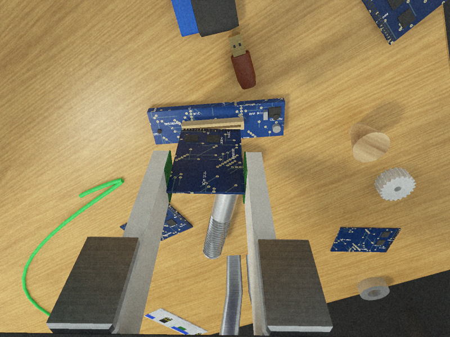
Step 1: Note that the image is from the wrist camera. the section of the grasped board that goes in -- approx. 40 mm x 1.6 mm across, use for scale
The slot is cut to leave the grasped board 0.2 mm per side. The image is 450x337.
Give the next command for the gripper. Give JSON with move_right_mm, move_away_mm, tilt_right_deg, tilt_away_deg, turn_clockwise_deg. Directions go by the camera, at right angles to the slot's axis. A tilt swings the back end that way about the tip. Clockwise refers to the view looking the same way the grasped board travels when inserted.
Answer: {"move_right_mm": 1.2, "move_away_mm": 3.9, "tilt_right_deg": 1, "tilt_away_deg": 0, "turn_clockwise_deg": -6}
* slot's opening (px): (212, 127)
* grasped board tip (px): (211, 129)
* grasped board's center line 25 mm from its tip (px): (209, 150)
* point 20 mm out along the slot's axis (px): (212, 143)
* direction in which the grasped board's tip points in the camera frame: [0.00, -0.62, 0.79]
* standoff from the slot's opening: 9.3 mm
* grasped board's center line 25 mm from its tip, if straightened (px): (209, 150)
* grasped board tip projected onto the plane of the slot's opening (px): (211, 123)
